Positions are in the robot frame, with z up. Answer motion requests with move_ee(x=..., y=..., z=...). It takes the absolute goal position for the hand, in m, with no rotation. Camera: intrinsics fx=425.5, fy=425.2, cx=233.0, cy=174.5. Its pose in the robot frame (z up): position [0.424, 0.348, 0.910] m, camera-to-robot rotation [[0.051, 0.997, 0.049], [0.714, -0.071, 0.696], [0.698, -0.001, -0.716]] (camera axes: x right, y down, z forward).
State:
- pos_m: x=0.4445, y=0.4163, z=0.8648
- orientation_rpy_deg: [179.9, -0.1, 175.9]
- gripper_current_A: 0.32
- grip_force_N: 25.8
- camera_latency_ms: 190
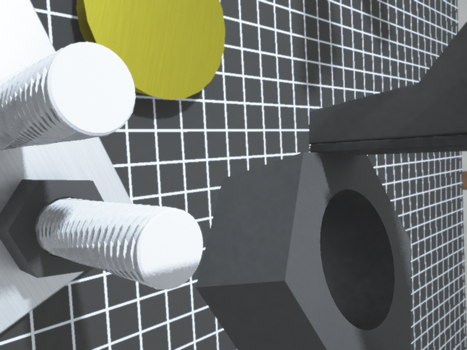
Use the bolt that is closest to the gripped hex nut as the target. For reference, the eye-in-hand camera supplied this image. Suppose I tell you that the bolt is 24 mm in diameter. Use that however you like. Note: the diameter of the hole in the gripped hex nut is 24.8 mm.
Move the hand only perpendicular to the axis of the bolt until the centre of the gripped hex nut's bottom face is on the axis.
move_ee(x=0.4466, y=0.4195, z=0.8648)

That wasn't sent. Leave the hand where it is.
move_ee(x=0.4445, y=0.4163, z=0.8648)
